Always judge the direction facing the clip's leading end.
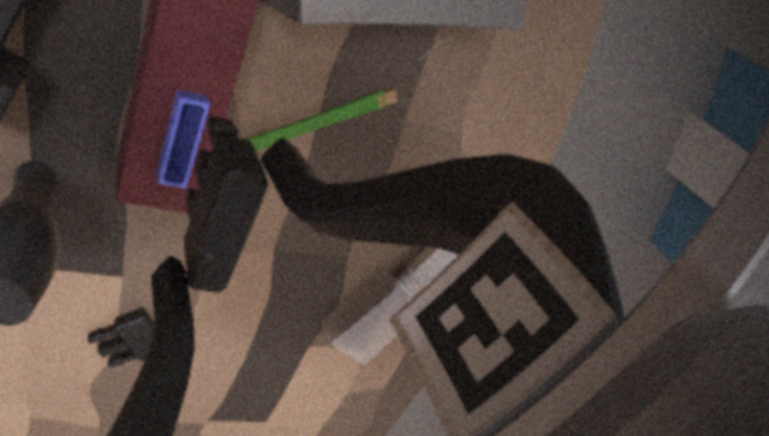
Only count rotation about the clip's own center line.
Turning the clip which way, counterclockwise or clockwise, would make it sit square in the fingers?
counterclockwise
